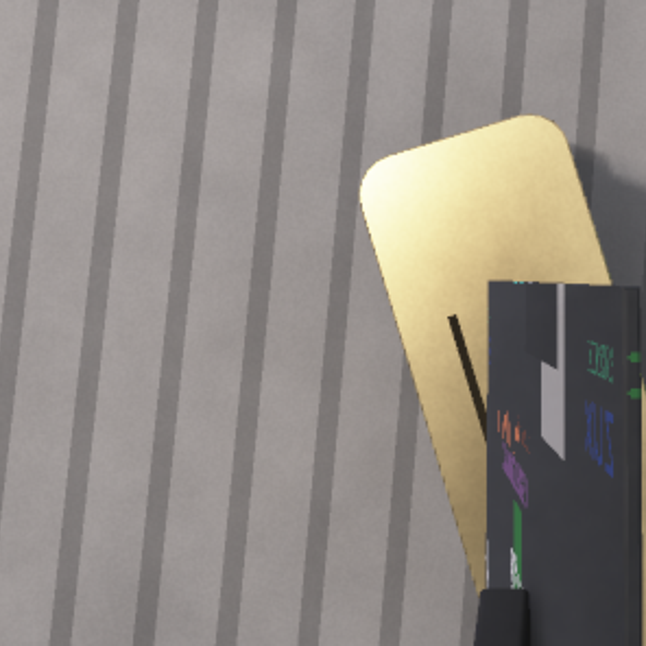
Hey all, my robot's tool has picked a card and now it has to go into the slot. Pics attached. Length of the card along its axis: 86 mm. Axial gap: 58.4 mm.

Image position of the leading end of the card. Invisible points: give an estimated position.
(490, 520)

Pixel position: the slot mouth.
(502, 480)

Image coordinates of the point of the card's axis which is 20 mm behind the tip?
(505, 560)

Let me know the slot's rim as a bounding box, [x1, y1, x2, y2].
[448, 318, 556, 644]

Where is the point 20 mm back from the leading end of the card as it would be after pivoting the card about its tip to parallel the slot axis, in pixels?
(483, 568)

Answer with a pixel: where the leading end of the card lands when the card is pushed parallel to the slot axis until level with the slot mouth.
(501, 436)

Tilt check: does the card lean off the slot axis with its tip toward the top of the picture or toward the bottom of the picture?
down

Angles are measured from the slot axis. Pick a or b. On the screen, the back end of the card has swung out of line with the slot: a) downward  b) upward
b

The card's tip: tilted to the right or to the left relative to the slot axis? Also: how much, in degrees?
6° left

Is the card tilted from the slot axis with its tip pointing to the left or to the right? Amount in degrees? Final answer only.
6° left

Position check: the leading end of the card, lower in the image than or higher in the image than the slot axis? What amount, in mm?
6.7 mm higher

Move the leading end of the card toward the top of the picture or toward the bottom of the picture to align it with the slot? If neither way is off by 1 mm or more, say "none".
down

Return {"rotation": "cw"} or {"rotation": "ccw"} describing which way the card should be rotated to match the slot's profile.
{"rotation": "ccw"}

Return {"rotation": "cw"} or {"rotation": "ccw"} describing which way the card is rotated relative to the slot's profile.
{"rotation": "cw"}

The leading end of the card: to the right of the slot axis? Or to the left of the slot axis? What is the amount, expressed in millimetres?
0.1 mm left
